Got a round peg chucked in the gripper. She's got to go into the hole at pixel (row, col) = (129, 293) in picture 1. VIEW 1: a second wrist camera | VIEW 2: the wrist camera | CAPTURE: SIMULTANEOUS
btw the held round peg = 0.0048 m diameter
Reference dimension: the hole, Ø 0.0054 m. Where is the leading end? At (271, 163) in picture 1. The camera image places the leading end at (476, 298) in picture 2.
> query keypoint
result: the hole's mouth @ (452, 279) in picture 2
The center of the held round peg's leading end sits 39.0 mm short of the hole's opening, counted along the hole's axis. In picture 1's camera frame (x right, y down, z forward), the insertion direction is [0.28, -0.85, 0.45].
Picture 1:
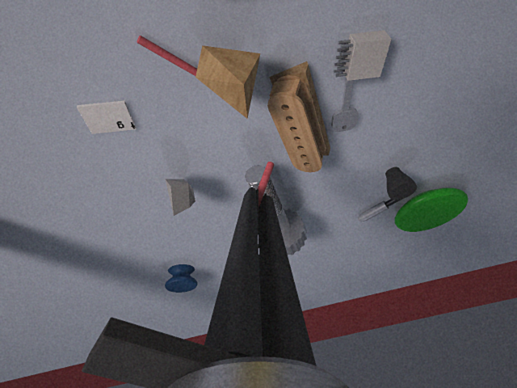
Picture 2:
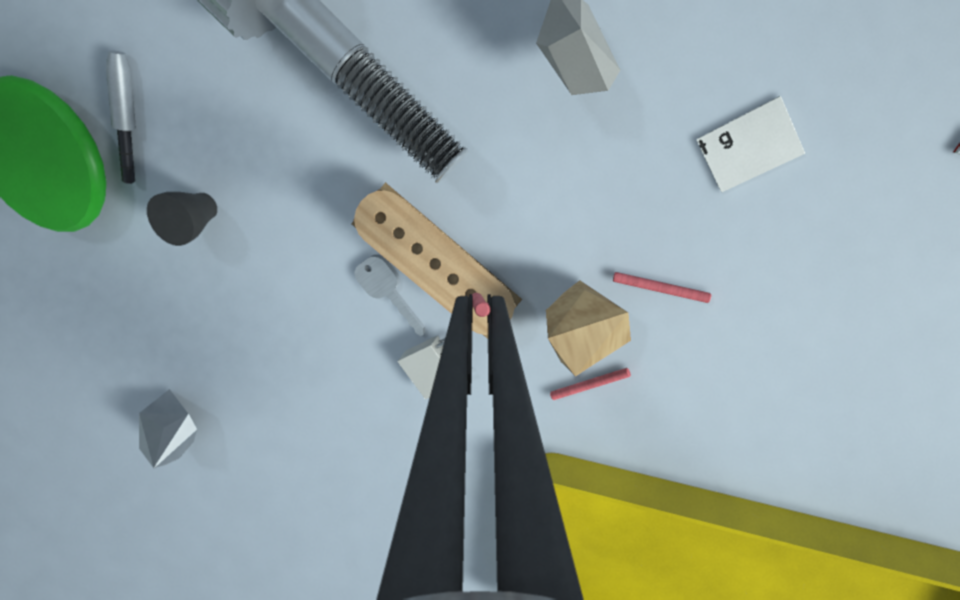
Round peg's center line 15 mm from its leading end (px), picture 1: (263, 182)
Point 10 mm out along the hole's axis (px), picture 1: (290, 140)
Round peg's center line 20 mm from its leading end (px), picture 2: (478, 303)
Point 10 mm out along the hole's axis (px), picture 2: (452, 280)
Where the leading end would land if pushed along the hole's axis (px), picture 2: (475, 289)
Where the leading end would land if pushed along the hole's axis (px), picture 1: (285, 118)
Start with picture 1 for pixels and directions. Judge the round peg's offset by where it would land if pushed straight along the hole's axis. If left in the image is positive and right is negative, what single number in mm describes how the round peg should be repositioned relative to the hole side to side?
-8 mm
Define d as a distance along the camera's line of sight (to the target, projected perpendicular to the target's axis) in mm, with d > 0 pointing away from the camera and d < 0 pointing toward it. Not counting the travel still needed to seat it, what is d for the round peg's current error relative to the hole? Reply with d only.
-8
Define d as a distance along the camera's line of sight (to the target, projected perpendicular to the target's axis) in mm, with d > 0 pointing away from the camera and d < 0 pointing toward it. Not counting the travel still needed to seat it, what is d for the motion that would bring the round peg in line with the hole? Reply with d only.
8
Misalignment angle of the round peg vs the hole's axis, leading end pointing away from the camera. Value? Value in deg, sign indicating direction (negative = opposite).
-1
